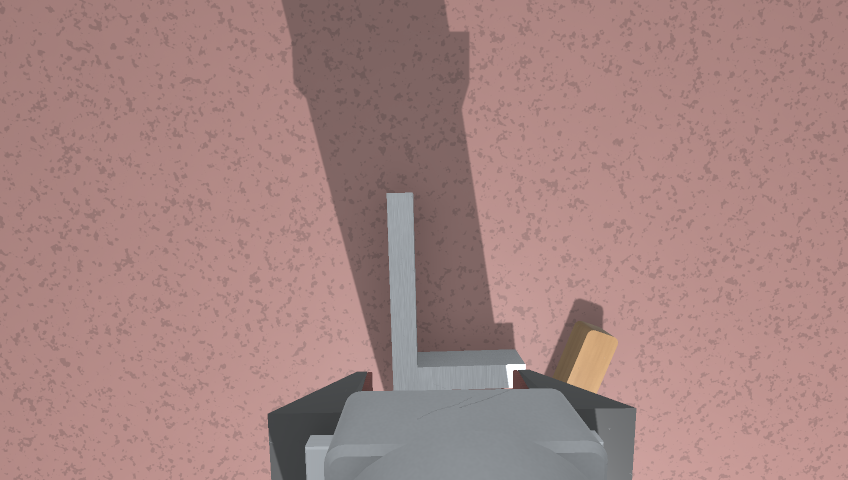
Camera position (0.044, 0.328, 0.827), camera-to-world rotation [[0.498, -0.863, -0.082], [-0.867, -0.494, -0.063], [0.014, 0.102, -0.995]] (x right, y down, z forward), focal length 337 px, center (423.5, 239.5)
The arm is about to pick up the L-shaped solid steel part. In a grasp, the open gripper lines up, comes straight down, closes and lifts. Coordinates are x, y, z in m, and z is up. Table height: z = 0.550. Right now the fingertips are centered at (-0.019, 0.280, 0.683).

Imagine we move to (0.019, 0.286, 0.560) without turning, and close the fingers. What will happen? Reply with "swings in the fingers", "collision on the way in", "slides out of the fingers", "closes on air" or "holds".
collision on the way in

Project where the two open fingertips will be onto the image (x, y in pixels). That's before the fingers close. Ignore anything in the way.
(409, 259) and (488, 258)

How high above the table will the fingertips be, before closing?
0.010 m
